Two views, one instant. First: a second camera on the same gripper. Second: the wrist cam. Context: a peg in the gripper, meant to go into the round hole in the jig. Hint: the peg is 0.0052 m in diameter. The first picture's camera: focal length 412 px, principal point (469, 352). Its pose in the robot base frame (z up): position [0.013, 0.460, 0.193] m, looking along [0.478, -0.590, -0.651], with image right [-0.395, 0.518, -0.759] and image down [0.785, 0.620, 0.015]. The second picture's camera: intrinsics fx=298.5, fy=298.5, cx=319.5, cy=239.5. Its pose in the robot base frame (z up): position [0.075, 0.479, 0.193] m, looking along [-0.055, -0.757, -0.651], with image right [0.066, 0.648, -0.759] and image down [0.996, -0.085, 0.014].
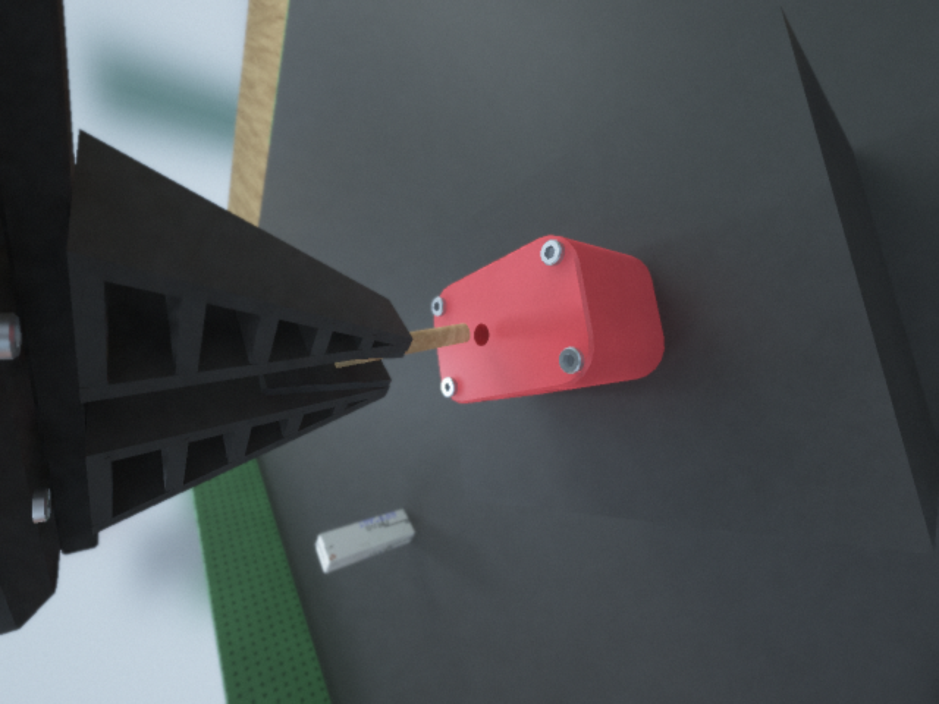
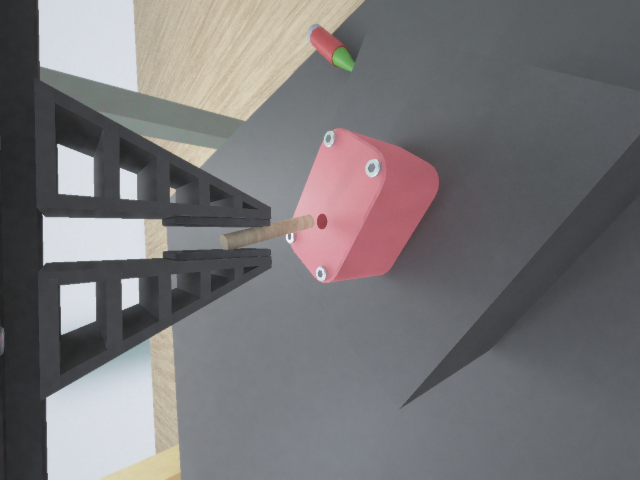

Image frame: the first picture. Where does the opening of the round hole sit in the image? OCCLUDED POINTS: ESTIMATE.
(481, 334)
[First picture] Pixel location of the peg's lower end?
(464, 332)
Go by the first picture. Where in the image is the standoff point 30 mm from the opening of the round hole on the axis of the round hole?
(383, 333)
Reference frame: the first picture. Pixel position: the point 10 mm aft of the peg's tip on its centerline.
(431, 338)
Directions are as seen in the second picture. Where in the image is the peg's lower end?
(309, 221)
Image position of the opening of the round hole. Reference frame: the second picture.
(321, 221)
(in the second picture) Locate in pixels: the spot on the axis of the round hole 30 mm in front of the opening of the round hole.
(251, 219)
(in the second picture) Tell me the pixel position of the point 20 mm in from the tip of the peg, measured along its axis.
(264, 232)
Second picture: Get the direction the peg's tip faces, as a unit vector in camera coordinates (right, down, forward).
[0.73, -0.23, 0.64]
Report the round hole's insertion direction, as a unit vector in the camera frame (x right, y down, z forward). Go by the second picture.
[0.76, -0.01, 0.65]
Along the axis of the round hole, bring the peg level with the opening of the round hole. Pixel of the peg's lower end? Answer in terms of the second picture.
(320, 221)
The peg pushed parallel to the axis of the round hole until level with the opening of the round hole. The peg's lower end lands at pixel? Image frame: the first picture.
(479, 333)
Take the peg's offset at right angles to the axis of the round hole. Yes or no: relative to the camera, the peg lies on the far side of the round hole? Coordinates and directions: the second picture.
Yes
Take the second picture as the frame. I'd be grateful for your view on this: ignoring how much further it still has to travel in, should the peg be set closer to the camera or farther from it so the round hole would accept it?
closer
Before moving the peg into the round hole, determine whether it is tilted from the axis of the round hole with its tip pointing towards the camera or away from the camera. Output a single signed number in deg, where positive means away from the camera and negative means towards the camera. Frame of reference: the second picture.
1
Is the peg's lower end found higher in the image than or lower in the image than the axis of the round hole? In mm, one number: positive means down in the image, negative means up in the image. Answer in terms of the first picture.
-1
